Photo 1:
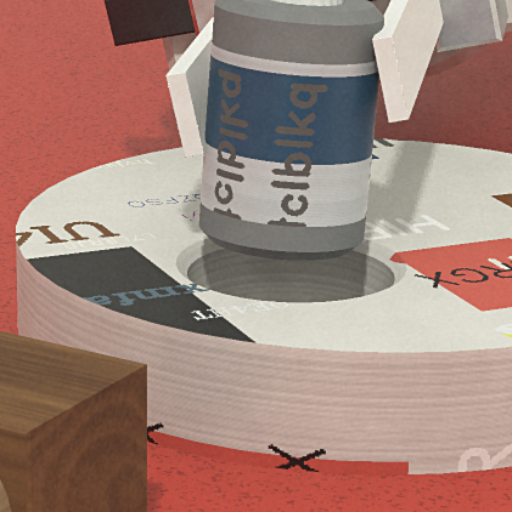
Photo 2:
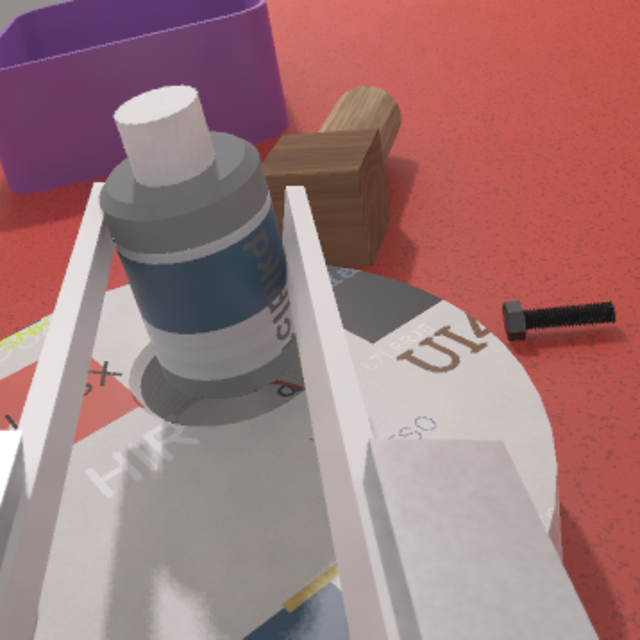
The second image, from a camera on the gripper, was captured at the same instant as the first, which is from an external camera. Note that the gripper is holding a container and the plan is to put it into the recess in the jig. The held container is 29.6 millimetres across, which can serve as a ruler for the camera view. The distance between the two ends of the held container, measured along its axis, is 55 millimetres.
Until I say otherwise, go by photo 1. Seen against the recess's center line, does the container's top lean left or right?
right
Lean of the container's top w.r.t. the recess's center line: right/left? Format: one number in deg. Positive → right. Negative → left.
3
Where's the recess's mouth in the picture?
(291, 264)
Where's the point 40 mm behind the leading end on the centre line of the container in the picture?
(299, 18)
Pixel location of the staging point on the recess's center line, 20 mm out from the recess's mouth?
(294, 155)
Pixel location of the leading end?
(280, 241)
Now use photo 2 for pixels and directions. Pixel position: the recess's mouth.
(225, 359)
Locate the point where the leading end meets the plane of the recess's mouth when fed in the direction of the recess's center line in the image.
(237, 366)
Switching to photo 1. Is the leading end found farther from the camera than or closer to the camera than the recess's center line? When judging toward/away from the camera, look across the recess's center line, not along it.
farther
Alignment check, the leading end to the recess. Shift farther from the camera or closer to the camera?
closer
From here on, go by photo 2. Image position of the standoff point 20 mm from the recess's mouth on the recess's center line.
(204, 276)
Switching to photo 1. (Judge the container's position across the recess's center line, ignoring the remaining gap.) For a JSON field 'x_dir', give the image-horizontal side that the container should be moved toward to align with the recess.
right
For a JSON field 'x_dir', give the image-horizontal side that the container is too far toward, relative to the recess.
left
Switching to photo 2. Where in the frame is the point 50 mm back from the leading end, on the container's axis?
(164, 132)
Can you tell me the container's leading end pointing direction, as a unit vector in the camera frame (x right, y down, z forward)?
[0.27, 0.84, 0.46]
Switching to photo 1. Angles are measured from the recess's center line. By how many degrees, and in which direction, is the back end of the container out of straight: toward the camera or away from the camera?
4°, away from the camera
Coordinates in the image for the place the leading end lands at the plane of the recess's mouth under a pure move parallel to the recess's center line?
(280, 257)
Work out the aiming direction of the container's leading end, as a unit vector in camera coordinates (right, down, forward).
[-0.09, 0.94, 0.32]
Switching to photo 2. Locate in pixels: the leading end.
(234, 353)
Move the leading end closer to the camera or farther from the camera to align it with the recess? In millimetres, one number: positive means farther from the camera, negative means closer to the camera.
3.3
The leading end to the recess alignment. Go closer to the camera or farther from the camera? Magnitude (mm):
farther, 3.3 mm
